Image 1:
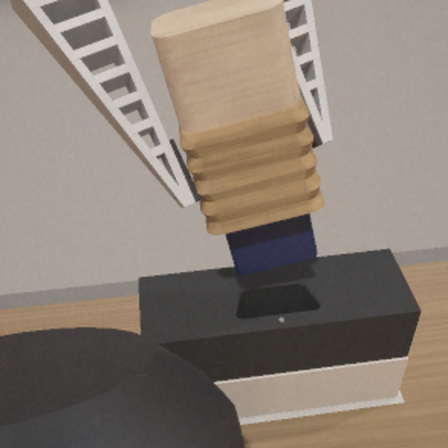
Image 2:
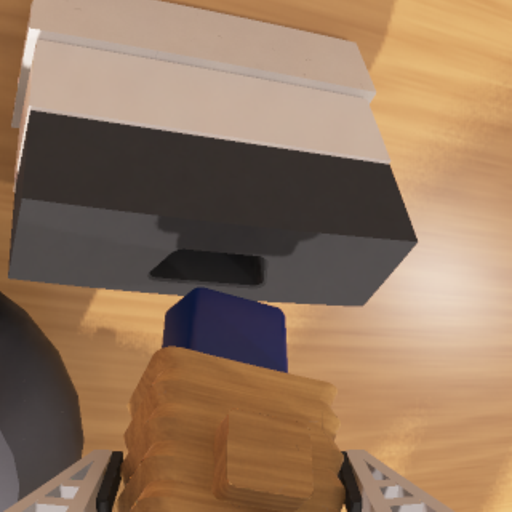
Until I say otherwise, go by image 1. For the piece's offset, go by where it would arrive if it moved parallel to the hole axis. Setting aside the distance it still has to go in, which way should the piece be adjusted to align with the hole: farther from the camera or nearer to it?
Nearer
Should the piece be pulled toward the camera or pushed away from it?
pulled
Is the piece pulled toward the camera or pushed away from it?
pushed
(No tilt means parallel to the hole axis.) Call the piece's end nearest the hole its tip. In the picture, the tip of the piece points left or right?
right
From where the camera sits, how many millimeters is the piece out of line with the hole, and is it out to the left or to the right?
1.1 mm, to the left
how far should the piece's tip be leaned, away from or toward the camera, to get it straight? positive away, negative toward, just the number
+5°
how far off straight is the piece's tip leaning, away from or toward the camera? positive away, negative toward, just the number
-5°
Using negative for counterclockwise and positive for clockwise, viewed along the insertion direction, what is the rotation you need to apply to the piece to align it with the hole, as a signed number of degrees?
-2°
